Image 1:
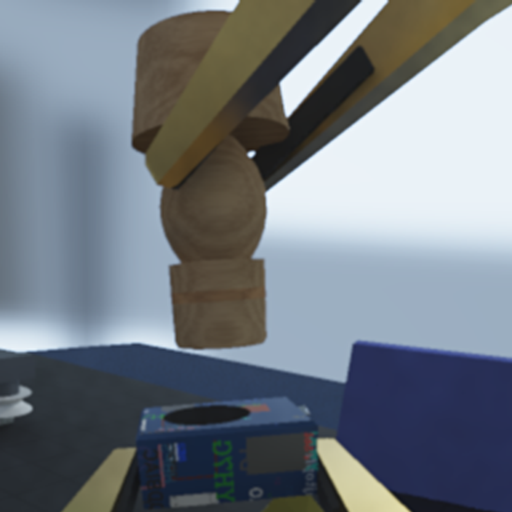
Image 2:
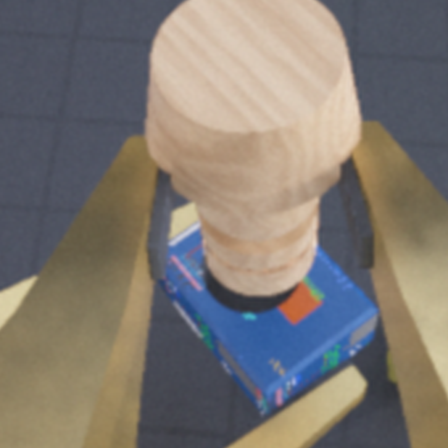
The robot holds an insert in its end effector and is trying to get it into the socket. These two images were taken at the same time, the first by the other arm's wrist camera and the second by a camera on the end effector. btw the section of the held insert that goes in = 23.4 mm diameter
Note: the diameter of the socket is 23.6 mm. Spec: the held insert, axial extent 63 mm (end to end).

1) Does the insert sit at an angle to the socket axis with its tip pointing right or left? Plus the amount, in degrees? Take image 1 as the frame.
0 deg

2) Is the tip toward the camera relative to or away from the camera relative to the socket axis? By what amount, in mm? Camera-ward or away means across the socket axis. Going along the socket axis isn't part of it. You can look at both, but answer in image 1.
0 mm

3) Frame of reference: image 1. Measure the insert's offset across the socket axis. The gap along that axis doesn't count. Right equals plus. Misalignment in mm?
5 mm

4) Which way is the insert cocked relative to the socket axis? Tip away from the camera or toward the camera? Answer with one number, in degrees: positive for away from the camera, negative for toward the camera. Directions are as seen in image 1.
0

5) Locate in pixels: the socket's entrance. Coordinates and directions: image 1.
(206, 414)

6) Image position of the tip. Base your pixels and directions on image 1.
(220, 344)

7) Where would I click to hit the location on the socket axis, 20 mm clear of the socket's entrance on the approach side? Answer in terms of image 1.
(201, 337)

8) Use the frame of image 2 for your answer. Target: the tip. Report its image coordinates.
(259, 246)

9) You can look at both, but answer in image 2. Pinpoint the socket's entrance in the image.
(251, 266)

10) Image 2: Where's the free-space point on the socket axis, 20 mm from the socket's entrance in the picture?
(248, 225)

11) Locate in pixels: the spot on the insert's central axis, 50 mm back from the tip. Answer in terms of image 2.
(251, 104)

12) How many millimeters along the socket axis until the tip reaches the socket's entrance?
18 mm

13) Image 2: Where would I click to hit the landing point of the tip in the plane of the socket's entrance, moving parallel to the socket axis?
(261, 283)

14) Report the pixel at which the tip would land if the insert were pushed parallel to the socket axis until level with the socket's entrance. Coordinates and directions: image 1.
(224, 413)
